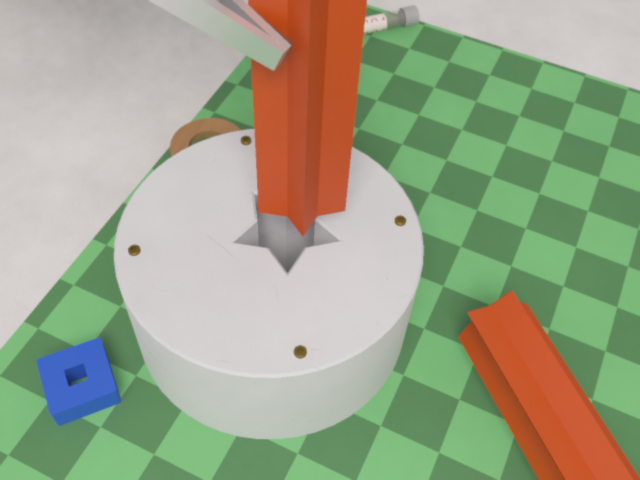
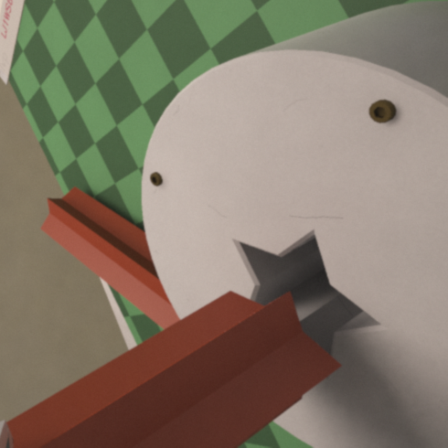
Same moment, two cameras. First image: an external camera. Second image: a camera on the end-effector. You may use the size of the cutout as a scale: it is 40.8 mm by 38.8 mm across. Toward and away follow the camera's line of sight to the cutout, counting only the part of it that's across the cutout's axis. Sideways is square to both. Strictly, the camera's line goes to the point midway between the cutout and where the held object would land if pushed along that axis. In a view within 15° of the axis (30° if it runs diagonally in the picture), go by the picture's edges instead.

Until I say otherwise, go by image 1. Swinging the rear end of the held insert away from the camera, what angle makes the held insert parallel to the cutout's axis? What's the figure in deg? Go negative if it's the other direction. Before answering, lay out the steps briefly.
If it were straight, the held insert would be seen about 39° from end-on
It's seen about 39° from end-on
Its rear end leans 39 - 39 = 0°
So: 0

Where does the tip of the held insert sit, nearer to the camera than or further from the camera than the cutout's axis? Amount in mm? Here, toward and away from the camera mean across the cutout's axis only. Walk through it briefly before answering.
Image 1: tip at (301, 201), cutout at (286, 226)
Image 2: tip at (279, 337), cutout at (295, 298)
Let g be the gap along the axis, d the offset away from image 1's camera, and s the offset to the right in image 1
s ≈ 5.6 mm
In image 1 it looks 9.3 mm out along the axis: 0.61 g + 0.79 d - 0.01 s = 9.3
In image 2 it looks 9.6 mm out along the axis: 0.73 g - 0.1 d + 0.67 s = 9.6
Solving: g = 8.7 mm, d = 5.1 mm
So: further, 5.1 mm
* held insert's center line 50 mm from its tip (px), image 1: (304, 104)
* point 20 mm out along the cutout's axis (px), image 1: (286, 192)
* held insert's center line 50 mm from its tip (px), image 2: (137, 433)
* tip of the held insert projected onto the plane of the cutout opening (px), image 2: (300, 323)
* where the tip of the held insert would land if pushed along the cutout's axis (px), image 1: (301, 215)
